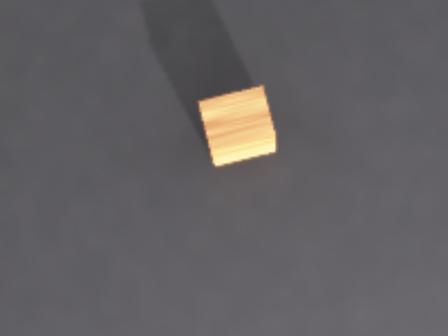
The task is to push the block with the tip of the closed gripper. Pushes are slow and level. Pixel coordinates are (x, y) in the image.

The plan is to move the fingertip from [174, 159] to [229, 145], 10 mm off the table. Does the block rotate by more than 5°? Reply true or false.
true

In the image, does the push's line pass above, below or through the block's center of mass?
Below it

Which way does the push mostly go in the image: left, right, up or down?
right
